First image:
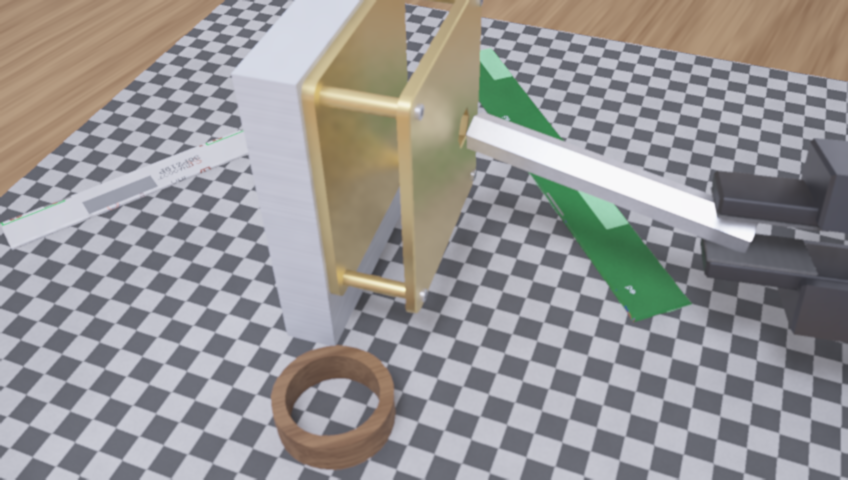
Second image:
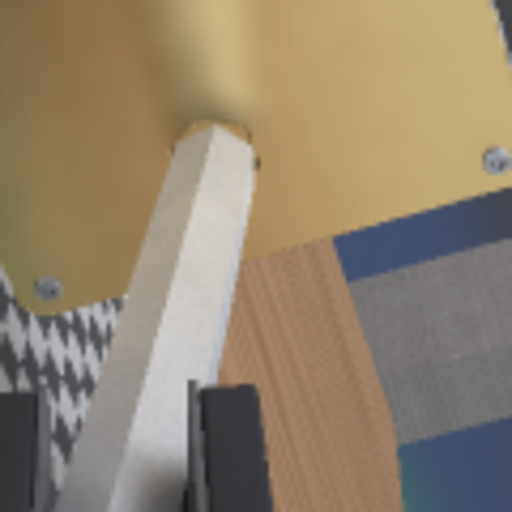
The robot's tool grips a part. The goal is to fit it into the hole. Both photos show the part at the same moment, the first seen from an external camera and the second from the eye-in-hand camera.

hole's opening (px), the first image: (463, 127)
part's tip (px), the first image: (474, 130)
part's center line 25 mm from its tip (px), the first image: (547, 157)
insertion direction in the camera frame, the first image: [-0.95, -0.20, 0.22]
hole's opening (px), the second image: (213, 157)
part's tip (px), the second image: (215, 166)
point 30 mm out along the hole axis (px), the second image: (217, 293)
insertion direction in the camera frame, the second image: [0.01, -0.38, 0.92]
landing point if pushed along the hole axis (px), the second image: (214, 151)
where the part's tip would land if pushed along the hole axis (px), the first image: (463, 128)

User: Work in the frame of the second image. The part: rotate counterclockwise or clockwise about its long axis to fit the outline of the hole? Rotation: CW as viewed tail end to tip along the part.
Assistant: counterclockwise

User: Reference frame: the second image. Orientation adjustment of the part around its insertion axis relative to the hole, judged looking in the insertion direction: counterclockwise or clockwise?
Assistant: counterclockwise

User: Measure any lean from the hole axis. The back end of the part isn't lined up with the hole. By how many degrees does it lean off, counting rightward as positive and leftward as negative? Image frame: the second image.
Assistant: -6°

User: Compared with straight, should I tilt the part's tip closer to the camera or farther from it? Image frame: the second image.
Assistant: Closer to the camera.

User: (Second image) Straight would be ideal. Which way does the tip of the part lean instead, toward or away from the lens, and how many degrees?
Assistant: Away from the lens, 11°

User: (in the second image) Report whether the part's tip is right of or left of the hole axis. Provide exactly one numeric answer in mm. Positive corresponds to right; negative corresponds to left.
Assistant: +0.2

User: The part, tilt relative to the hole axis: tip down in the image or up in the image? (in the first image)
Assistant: up

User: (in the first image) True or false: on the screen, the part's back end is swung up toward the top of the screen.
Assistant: False
